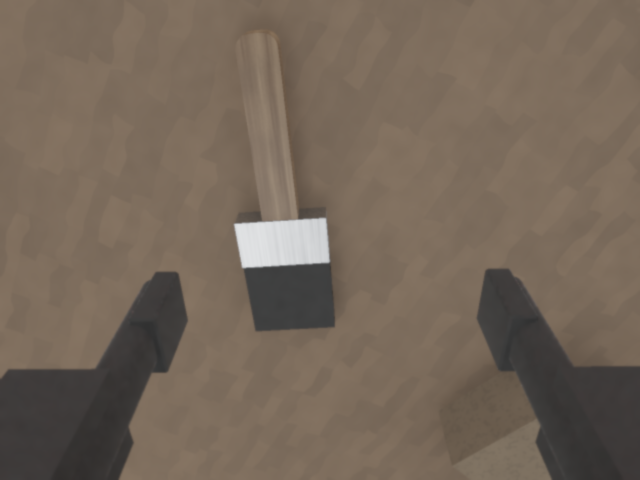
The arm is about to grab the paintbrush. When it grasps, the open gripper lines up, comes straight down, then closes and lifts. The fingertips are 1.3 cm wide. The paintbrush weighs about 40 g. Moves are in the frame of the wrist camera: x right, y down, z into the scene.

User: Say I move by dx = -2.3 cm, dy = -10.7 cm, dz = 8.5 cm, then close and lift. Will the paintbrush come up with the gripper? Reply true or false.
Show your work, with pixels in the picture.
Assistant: Open fingertips: (185, 19) and (356, 15)
Their height above the table: 0.4 cm
Way in: clear.
The fingers overlap it by 0.8 cm from their tips.
They meet a corner or a slope.
That's too steep for friction to hold.
Answer: false
